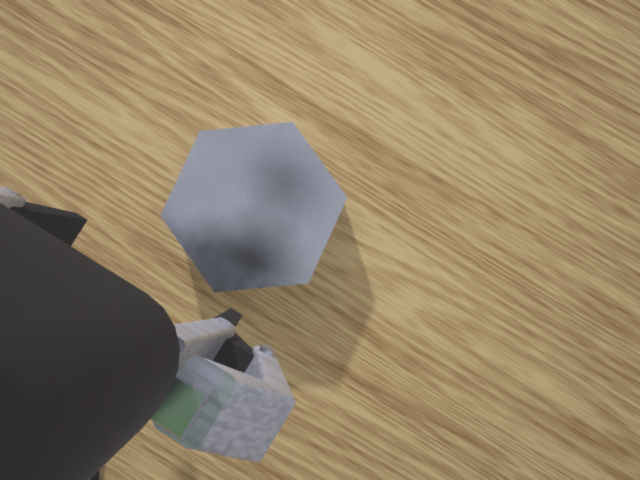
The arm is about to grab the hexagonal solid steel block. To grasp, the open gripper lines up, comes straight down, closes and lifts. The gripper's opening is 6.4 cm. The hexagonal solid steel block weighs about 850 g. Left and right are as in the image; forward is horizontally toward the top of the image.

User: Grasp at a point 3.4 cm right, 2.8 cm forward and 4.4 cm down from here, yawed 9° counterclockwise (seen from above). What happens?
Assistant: A finger hits the hexagonal solid steel block on the way in.
